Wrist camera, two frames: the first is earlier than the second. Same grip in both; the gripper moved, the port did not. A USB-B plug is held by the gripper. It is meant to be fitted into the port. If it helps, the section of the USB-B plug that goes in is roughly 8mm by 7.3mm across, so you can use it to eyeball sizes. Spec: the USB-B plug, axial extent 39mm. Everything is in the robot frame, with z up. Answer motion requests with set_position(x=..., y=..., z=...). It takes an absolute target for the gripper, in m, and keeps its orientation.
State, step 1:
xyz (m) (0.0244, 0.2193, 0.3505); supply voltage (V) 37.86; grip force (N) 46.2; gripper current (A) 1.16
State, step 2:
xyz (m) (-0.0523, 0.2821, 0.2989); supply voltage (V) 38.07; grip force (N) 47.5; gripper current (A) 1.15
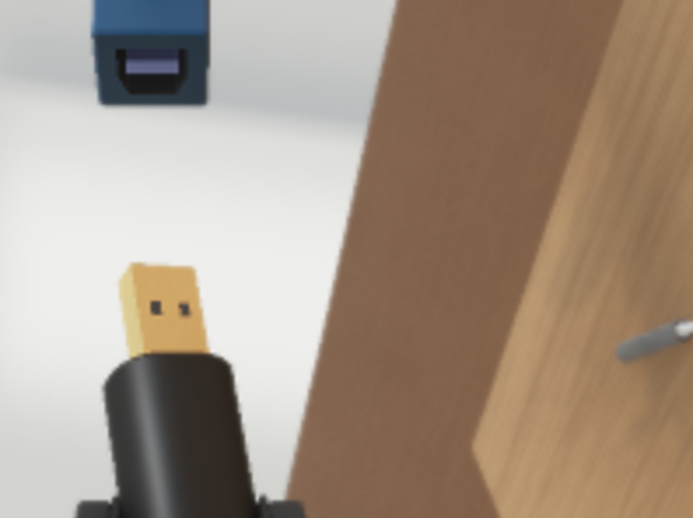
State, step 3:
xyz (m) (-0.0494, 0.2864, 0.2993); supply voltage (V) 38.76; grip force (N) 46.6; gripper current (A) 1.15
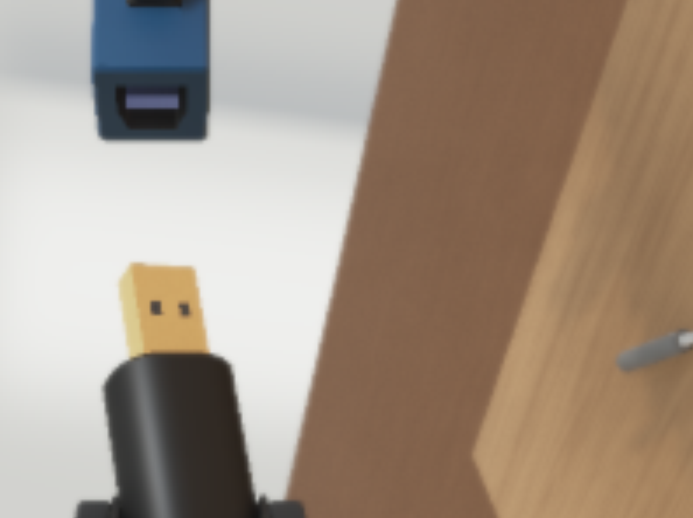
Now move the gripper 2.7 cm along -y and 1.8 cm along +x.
set_position(x=-0.0314, y=0.2594, z=0.2993)
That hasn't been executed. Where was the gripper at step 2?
(-0.0523, 0.2821, 0.2989)
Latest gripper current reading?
1.15 A
